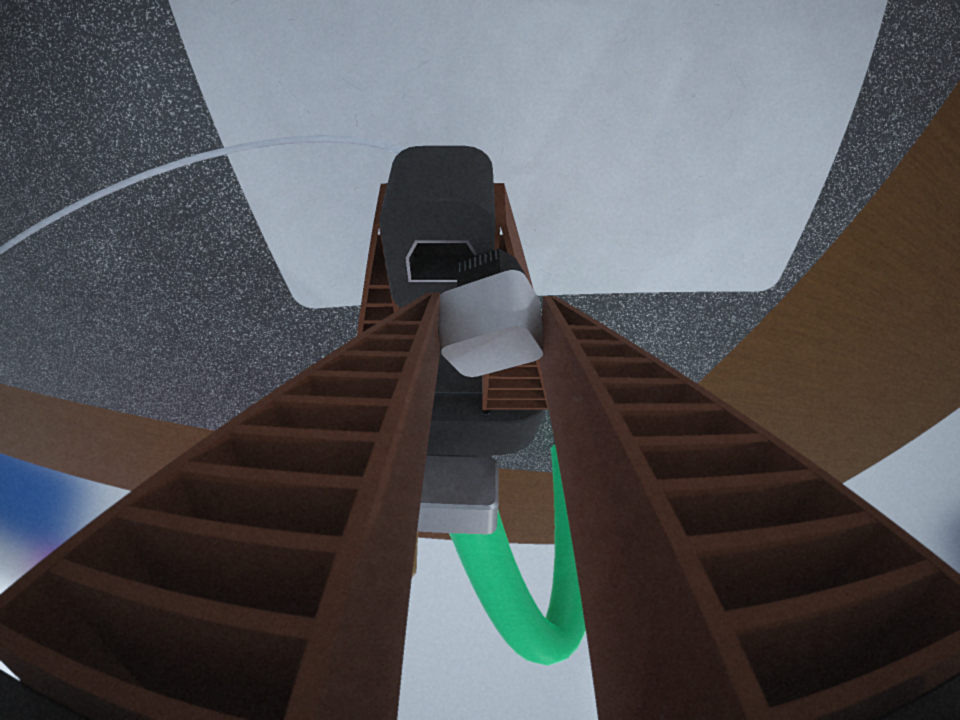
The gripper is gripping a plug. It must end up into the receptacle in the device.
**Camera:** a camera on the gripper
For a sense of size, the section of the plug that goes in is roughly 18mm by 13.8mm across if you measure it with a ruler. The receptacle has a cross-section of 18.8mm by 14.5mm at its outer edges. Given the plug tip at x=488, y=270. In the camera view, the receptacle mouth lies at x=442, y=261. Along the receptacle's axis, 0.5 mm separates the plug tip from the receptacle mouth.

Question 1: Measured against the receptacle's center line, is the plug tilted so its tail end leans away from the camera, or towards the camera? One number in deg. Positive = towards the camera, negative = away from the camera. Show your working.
Tip at x=488, y=270
20 mm back along its center line: x=491, y=327
If it were straight, that would be at x=489, y=325
The difference has a component of 1.7 px away from the camera
At about 2.42 px/mm, that's 1.7 / 2.42 = 0.7 mm
Its tail end leans asin(0.7 / 20) = 2° that way, so its tip points towards the camera
=> -2
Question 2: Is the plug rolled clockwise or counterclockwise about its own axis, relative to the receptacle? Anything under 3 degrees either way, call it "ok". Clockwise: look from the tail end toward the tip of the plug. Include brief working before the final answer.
Across its tip, its midline runs from x=459, y=280 to x=517, y=260
Matched to the receptacle, that would run from x=456, y=270 to x=519, y=270
So it's rolled about 27° counterclockwise
=> counterclockwise
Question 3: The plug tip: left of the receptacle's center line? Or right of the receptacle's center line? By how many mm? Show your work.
Tip at x=488, y=270, receptacle at x=442, y=261
Gap along the axis ≈ 0.5 mm
Pushed straight in, it lands at x=488, y=269
Its miss has a component of 45.5 px right
Scale that way ≈ 3.57 px/mm
Offset = 45.5 / 3.57 = 12.7 mm
=> 12.7 mm right
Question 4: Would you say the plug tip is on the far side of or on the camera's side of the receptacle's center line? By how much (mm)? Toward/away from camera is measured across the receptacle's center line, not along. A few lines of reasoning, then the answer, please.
Tip at x=488, y=270, receptacle at x=442, y=261
Gap along the axis ≈ 0.5 mm
Pushed straight in, it lands at x=488, y=269
Its miss has a component of 6.4 px away from the camera
Scale that way ≈ 2.53 px/mm
Offset = 6.4 / 2.53 = 2.5 mm
=> 2.5 mm to the far side
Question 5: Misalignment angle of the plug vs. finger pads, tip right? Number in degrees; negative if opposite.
-3
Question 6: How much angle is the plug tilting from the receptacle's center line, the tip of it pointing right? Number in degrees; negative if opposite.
-1
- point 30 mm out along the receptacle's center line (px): x=437, y=349
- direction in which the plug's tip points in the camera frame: [-0.03, -0.85, 0.53]
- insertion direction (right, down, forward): [-0.01, -0.83, 0.56]
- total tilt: 3 degrees
